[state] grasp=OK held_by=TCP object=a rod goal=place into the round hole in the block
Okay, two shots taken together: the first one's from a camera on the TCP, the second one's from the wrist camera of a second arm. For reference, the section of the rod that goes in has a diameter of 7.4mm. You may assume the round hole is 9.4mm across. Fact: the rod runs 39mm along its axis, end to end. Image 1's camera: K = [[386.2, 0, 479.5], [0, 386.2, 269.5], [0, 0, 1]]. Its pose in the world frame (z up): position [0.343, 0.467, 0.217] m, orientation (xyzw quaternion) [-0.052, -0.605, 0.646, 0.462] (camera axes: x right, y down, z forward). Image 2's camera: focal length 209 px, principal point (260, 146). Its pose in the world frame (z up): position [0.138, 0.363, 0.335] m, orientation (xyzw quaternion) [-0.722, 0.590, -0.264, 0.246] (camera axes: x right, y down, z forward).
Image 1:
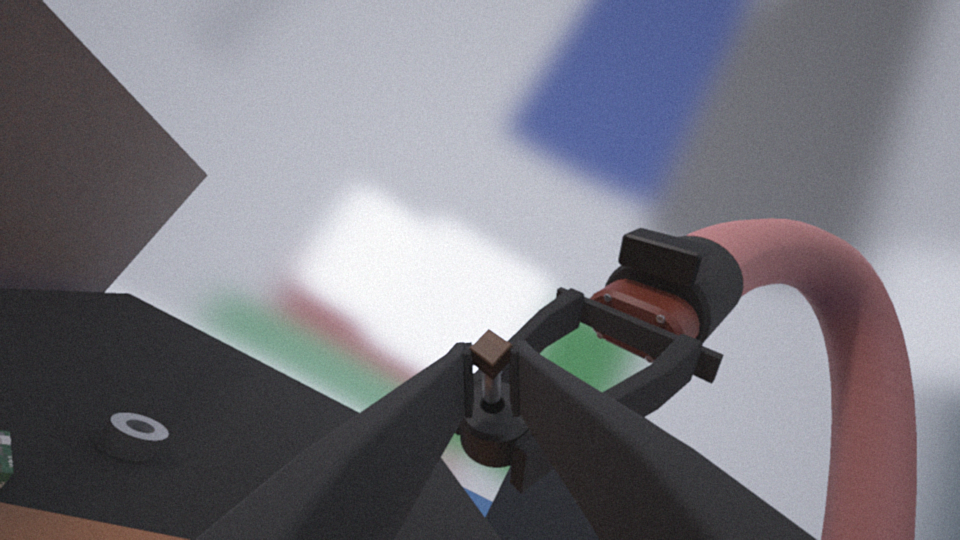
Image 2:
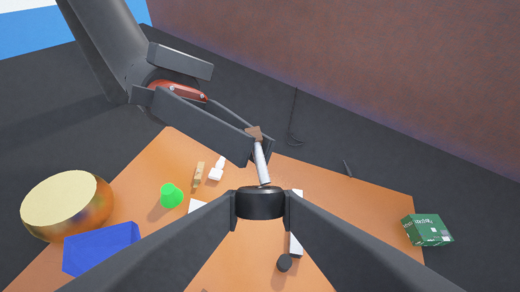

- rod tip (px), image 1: (491, 394)
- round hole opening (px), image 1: (492, 403)
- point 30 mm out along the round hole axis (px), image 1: (491, 346)
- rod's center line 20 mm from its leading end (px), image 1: (491, 372)
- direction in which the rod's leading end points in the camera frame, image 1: [0.03, 0.66, 0.75]
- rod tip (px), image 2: (265, 183)
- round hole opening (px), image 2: (263, 187)
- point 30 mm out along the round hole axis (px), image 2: (262, 141)
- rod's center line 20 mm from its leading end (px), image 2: (258, 155)
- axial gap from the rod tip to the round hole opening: 2.5 mm
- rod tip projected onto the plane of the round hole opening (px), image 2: (265, 187)
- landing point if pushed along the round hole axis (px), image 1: (492, 399)
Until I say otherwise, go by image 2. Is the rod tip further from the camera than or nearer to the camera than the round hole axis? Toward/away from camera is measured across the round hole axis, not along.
nearer
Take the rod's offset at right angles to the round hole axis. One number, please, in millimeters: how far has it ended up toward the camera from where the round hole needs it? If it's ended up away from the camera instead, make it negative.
+1.6 mm
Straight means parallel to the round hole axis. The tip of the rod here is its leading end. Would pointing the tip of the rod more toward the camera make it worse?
Yes
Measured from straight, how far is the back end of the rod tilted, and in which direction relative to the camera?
15°, away from the camera
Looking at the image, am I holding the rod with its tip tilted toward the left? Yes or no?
No
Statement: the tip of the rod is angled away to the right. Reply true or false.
true
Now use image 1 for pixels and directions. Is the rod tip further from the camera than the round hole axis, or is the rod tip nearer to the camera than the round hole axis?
further
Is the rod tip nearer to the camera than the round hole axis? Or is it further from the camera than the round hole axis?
further
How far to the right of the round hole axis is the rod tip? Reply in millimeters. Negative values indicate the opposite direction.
-0.1
